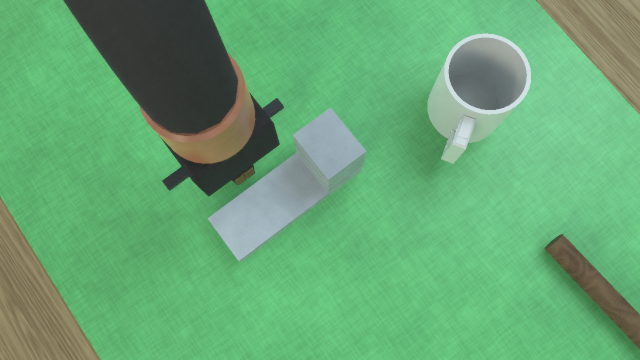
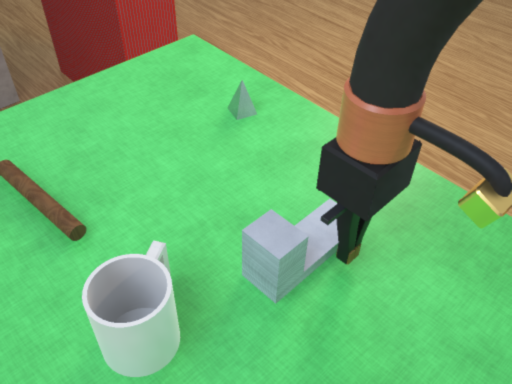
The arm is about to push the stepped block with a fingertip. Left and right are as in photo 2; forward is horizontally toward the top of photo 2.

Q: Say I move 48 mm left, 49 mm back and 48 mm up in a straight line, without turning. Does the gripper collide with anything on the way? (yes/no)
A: no
